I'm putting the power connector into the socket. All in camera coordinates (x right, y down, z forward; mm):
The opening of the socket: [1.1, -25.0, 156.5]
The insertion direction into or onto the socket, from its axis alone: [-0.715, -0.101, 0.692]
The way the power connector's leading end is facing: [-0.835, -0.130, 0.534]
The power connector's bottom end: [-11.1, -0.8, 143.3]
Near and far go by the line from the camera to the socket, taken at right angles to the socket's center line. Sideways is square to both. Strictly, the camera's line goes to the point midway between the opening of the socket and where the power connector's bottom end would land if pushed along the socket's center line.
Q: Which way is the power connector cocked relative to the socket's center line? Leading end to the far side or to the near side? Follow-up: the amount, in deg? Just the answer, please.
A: Near side, 11 degrees

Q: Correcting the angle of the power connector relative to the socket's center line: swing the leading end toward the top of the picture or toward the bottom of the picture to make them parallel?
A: Down

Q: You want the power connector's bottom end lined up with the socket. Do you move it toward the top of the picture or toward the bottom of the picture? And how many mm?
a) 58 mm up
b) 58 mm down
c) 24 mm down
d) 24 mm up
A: d

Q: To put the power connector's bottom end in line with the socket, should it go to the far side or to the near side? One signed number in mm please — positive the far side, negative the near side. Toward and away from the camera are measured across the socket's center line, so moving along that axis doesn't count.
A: +18
